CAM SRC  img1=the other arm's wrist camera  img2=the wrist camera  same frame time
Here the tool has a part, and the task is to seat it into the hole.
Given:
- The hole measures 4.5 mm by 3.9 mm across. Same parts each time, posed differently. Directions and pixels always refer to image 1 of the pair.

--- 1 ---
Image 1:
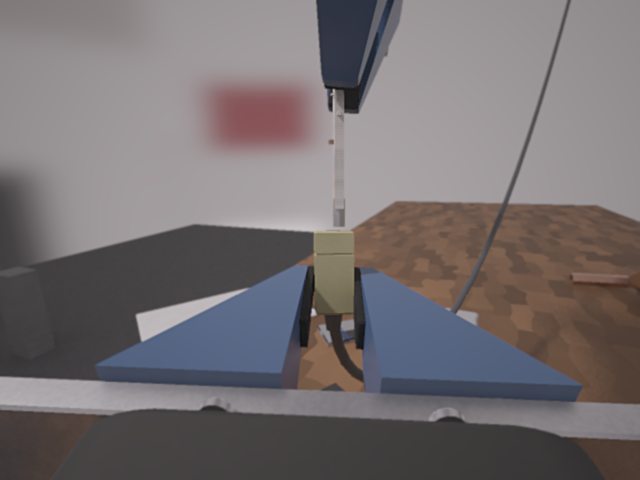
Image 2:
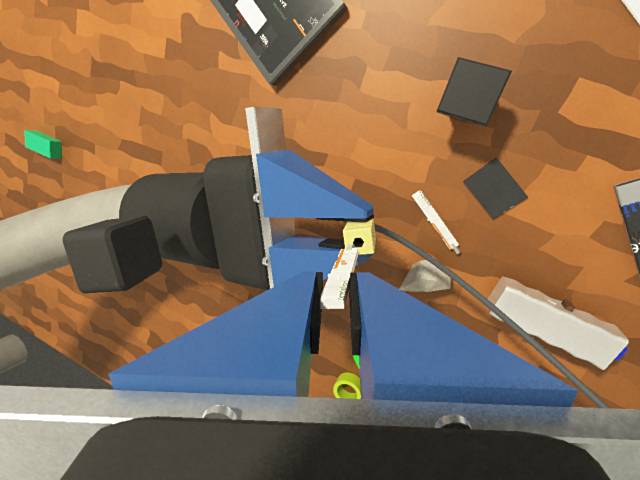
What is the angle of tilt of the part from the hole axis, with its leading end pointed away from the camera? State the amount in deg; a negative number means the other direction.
0

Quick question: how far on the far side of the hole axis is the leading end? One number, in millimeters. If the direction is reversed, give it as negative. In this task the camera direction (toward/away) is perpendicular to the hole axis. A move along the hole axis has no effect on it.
-3.0

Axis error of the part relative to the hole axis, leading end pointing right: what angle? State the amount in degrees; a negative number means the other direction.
0

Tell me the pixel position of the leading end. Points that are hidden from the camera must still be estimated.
(338, 226)

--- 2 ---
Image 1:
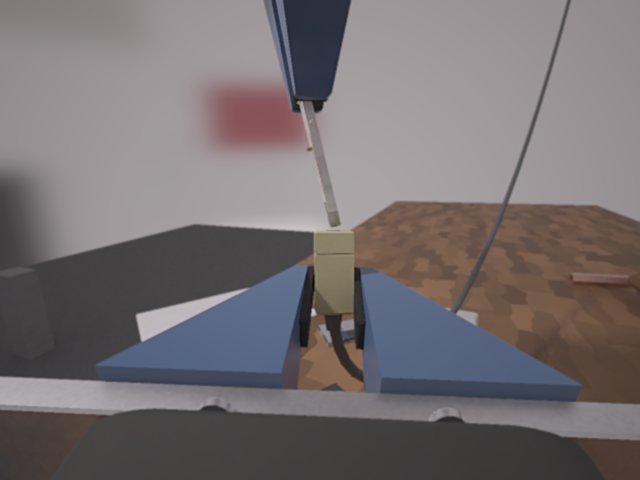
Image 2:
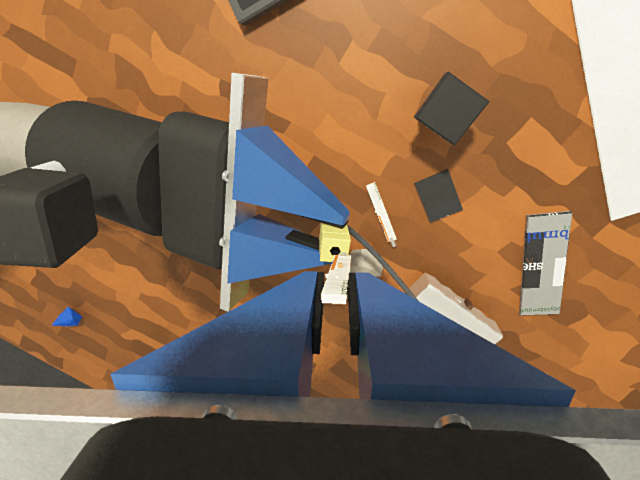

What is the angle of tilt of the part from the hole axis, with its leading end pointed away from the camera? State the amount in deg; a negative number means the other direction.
11

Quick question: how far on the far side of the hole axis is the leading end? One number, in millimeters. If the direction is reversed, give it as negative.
3.6

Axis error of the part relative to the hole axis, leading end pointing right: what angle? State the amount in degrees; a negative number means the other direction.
13

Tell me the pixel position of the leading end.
(335, 225)

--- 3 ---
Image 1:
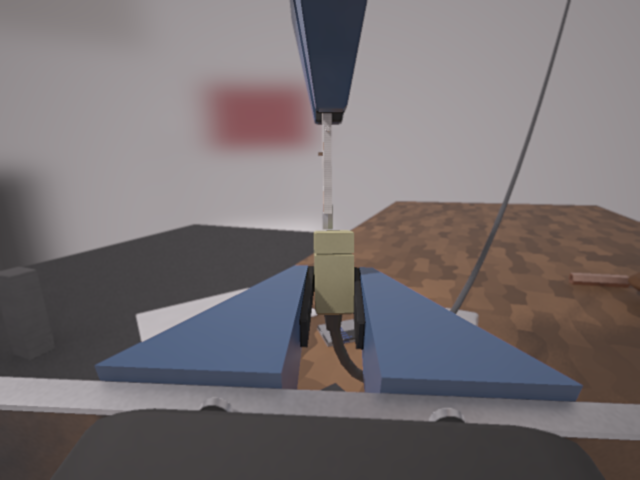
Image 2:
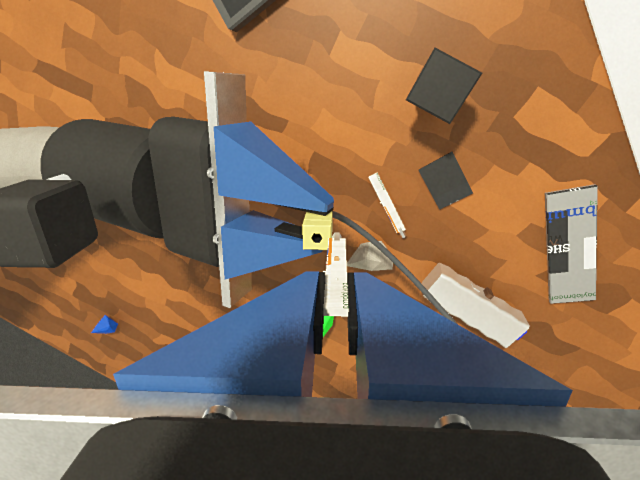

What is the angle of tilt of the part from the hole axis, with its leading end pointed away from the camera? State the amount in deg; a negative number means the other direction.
-1

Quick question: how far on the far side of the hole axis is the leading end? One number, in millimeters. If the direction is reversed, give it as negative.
8.2

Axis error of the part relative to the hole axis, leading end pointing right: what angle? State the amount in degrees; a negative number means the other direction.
0

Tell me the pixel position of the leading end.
(327, 229)

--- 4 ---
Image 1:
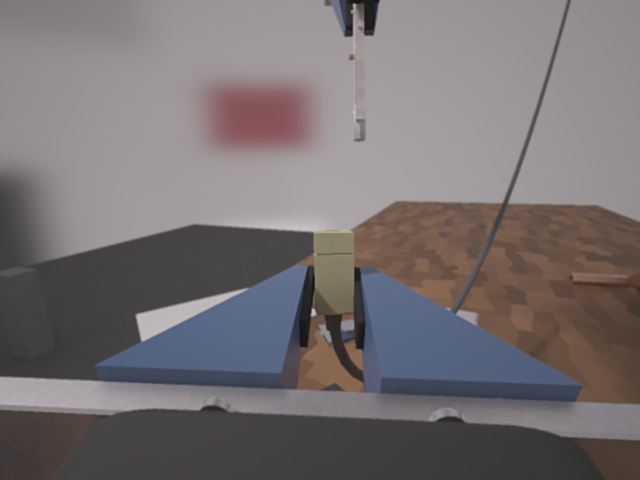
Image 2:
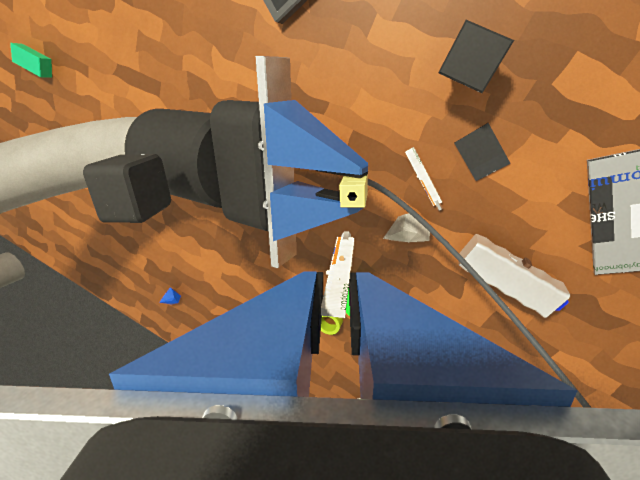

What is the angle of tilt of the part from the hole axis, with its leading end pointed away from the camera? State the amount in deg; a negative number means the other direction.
-2

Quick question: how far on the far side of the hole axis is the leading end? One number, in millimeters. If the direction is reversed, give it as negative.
0.9

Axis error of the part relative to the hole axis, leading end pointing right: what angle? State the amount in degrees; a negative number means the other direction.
0

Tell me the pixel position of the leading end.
(359, 140)

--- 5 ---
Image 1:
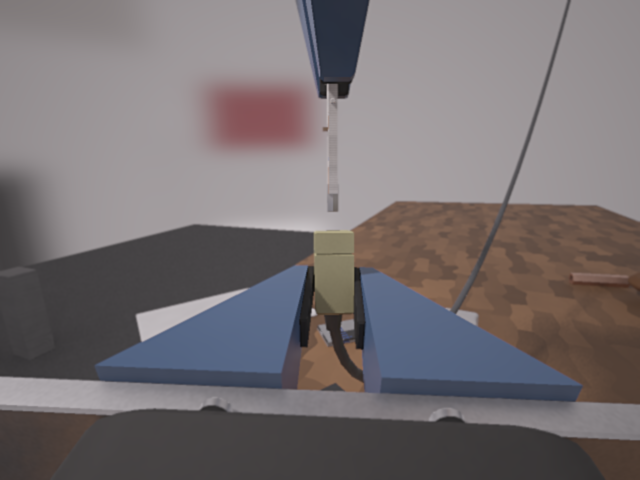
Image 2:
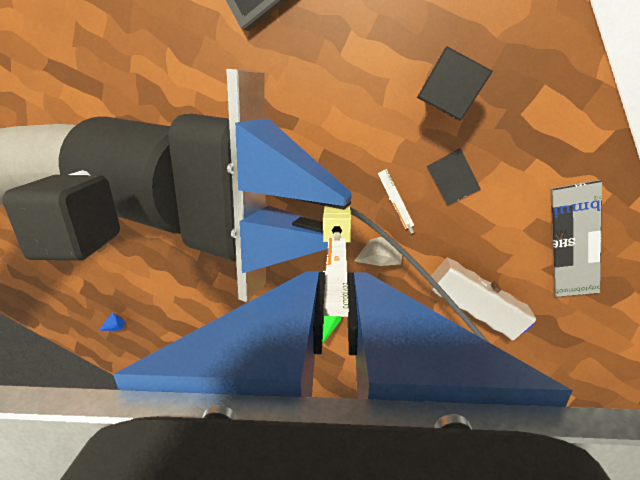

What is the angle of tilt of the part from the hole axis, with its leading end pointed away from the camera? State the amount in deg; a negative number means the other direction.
0

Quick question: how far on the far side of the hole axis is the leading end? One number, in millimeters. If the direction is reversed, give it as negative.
0.0

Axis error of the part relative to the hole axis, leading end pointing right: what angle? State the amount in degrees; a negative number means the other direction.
0

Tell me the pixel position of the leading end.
(332, 211)
